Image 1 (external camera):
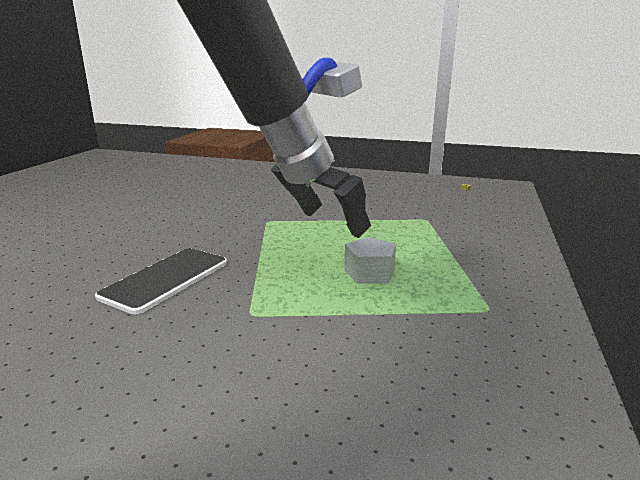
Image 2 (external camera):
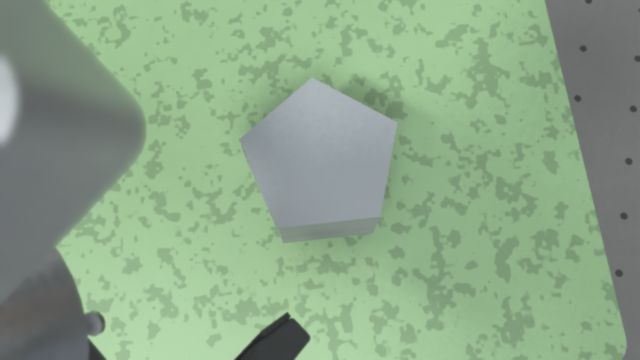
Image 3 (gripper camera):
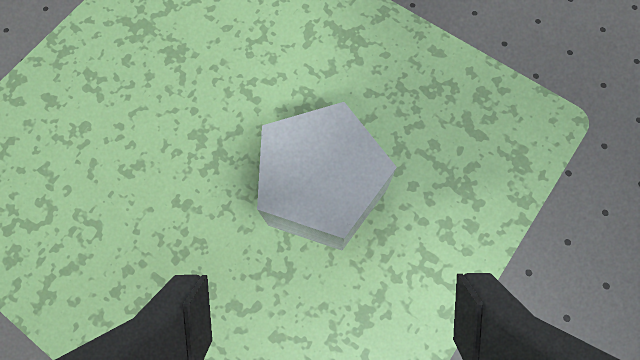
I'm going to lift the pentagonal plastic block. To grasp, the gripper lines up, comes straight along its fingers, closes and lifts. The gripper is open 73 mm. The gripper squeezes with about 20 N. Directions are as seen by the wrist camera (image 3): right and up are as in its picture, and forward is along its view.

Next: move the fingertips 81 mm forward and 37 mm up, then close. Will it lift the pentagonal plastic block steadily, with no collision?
Yes.

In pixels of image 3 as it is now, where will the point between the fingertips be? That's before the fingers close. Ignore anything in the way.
(327, 181)

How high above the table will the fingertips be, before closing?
23 mm
